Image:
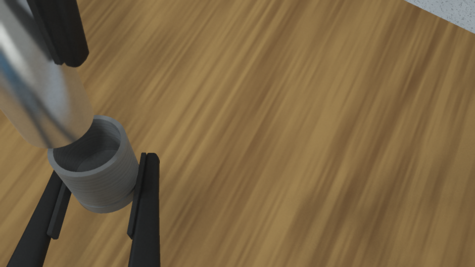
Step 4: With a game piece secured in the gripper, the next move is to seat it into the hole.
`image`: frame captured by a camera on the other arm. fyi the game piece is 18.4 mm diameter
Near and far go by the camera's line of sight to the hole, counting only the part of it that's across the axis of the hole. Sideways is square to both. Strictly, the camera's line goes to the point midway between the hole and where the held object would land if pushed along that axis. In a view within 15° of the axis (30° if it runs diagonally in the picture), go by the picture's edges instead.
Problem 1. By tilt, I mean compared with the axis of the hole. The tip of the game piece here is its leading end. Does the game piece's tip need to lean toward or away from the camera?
It needs to lean toward the camera.

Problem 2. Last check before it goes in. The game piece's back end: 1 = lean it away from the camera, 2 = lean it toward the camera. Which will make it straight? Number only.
1

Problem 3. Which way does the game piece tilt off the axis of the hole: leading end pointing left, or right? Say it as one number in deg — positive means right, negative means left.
-1
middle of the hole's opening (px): (87, 143)
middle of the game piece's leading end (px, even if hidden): (57, 119)
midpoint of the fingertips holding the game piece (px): (22, 49)
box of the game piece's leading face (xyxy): [21, 94, 92, 147]
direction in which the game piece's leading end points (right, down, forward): [-0.08, 0.54, 0.83]
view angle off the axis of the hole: 42°
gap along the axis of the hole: 12.2 mm
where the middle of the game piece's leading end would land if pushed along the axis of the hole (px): (74, 146)
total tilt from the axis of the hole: 7°
